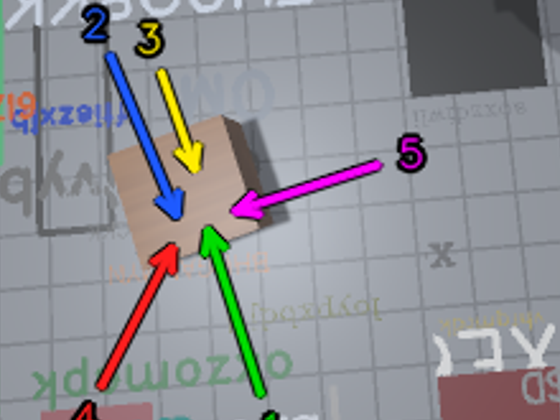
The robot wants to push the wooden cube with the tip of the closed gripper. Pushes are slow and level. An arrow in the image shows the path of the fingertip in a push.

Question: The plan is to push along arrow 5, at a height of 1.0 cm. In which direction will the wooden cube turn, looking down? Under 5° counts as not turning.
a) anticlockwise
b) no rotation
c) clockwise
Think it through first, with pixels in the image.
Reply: The push goes from (377, 165) to (236, 210).
In the image, it goes mostly left.
The center of mass is at (195, 191).
The push's line passes below the center of mass.
Pushing left, below the center of mass, turns it clockwise.
Answer: c
